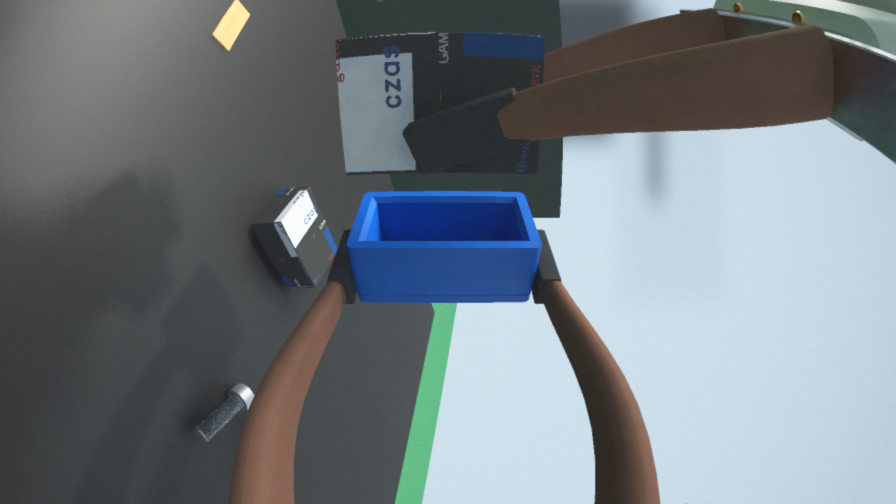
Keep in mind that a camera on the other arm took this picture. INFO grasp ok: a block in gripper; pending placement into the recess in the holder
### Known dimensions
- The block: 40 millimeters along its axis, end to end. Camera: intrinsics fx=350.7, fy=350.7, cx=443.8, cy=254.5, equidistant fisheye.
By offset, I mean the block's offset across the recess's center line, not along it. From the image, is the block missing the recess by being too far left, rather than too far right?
Yes
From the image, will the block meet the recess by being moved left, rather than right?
No
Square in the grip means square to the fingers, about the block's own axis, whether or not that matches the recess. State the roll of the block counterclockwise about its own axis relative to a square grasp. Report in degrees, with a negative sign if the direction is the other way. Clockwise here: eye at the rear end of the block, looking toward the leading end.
9
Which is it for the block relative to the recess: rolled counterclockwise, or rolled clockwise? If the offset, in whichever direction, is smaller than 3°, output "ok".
ok
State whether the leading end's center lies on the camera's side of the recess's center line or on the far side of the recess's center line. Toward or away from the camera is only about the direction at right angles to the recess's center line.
Camera's side
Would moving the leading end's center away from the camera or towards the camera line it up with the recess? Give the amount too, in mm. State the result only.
7.6 mm away
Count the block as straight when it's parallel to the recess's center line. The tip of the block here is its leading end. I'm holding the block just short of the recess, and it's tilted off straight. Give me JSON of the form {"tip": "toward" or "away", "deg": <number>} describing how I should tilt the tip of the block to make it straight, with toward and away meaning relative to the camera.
{"tip": "away", "deg": 10}
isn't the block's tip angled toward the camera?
yes
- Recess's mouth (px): [444, 216]
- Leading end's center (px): [442, 161]
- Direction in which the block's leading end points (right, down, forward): [0.01, 0.86, 0.50]
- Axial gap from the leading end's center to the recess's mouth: 26.3 mm
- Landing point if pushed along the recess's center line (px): [442, 227]
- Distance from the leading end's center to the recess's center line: 7.7 mm
